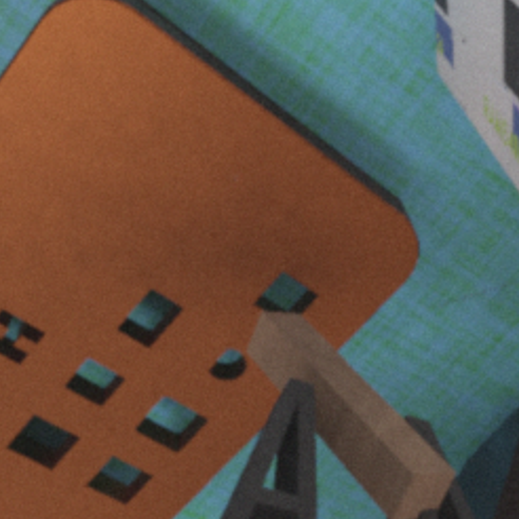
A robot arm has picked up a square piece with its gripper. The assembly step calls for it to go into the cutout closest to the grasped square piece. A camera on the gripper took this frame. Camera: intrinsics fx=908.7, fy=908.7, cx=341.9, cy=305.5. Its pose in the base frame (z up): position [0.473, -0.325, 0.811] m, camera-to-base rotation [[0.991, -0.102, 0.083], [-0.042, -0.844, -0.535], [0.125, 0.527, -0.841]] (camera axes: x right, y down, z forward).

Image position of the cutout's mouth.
x=286, y=301
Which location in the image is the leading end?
x=273, y=332
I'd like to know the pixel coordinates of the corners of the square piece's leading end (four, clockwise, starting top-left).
x=261, y=311, x=300, y=314, x=284, y=353, x=246, y=351
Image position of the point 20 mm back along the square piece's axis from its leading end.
x=341, y=407
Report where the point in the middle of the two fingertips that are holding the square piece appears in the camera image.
x=352, y=413
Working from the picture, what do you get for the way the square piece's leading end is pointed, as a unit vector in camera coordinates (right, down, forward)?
[-0.52, -0.49, 0.70]
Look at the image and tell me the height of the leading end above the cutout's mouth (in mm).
13.9
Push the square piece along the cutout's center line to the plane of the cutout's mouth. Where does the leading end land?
x=268, y=286
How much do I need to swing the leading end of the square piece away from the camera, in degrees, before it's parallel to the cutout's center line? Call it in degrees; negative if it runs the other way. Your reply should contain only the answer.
5
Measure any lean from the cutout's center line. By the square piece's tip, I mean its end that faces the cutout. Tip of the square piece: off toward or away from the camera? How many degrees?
Toward, 5°
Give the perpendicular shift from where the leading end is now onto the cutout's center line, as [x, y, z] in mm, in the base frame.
[2.8, -3.2, 0.0]
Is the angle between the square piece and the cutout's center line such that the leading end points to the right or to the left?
Left
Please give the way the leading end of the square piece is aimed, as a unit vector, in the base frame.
[-0.41, 0.07, -0.91]
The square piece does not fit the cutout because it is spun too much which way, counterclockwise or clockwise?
counterclockwise
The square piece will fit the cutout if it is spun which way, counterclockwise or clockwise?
clockwise
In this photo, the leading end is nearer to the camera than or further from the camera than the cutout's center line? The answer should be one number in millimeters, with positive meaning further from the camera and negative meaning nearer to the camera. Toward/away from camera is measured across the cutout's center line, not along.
-3.2
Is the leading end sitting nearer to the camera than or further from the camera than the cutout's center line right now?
Nearer
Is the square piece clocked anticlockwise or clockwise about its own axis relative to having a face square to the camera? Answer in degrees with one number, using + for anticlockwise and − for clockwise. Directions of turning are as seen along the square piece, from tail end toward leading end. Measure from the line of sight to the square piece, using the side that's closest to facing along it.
35
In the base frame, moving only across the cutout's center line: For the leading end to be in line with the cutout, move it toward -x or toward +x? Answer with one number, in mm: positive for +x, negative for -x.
2.8
